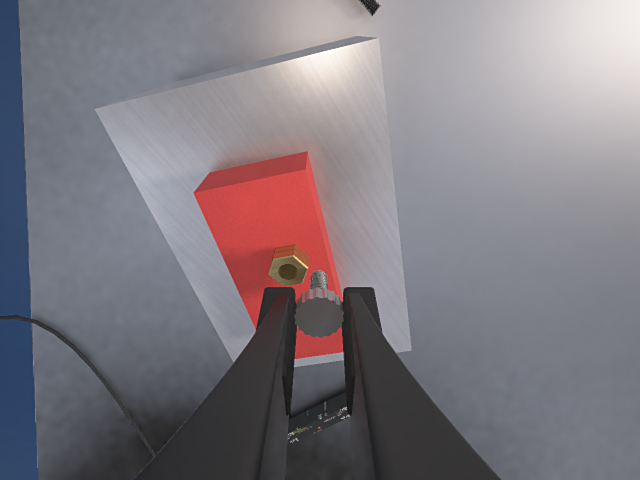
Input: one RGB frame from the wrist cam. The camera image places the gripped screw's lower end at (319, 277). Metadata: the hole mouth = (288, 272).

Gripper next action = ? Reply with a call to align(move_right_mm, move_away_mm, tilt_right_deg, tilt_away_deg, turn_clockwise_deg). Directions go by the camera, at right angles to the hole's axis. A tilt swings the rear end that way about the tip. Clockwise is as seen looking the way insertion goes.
align(-10.8, 0.0, 0, 8, 0)
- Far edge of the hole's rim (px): (287, 279)
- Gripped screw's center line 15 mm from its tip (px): (319, 302)
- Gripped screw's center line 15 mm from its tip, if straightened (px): (318, 307)
